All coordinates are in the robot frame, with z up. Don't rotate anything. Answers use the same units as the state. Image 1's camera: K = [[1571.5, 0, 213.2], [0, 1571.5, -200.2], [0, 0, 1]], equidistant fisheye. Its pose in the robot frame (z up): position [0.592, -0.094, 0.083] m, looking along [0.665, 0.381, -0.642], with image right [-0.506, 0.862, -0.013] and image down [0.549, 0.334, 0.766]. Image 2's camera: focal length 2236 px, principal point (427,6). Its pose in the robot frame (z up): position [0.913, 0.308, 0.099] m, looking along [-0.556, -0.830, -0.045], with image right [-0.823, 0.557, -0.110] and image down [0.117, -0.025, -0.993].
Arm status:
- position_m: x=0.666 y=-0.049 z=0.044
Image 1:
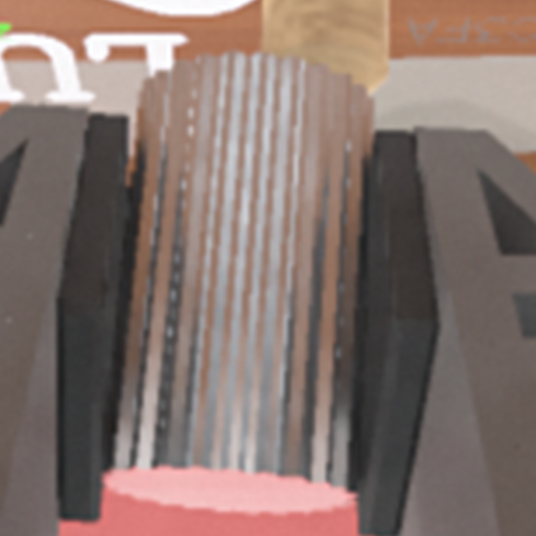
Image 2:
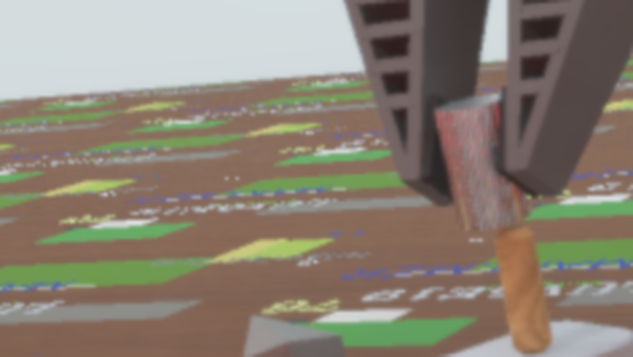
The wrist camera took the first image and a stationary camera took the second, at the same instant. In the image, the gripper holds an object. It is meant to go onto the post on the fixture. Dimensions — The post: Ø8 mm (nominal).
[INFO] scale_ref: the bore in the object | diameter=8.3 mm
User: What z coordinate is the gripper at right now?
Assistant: 0.044

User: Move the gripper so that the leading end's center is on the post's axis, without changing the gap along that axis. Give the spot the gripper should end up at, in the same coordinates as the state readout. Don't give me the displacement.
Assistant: x=0.665 y=-0.045 z=0.044
